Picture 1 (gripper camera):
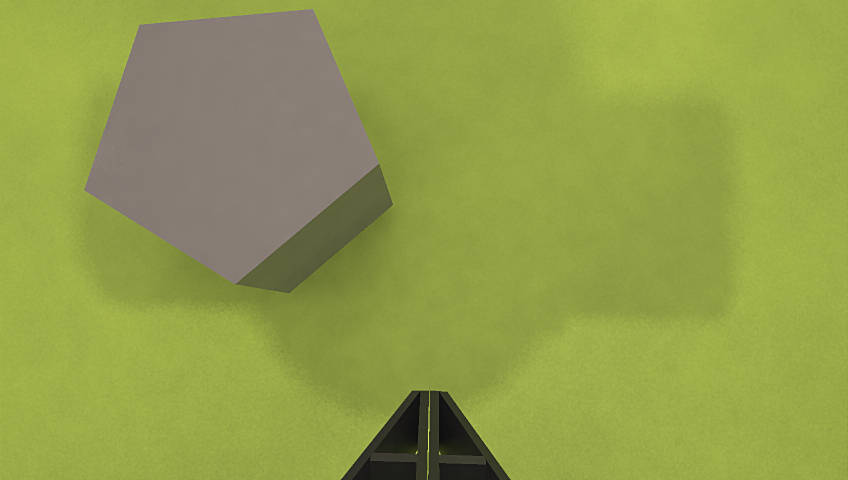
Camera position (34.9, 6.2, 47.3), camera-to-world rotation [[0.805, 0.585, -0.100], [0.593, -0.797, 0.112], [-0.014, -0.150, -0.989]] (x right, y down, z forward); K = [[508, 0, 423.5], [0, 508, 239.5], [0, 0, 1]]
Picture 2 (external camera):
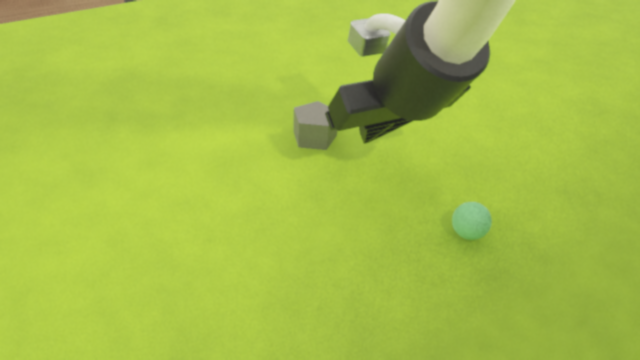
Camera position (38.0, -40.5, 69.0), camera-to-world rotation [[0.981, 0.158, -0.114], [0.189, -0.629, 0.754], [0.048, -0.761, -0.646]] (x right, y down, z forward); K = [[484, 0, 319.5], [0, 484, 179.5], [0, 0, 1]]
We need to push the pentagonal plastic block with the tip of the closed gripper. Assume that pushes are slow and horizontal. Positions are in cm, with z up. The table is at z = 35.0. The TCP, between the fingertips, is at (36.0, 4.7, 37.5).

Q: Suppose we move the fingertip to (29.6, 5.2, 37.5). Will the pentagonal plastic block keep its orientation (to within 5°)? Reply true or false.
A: false

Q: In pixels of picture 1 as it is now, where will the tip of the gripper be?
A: (189, 201)

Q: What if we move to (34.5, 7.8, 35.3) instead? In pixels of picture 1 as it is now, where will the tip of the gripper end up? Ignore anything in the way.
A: (455, 253)
